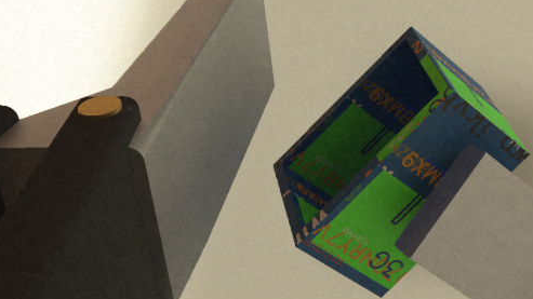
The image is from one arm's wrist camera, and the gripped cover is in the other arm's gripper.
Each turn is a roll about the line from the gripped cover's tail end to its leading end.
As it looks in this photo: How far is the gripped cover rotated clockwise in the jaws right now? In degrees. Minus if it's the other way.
17
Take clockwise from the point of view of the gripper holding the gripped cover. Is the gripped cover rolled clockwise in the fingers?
No
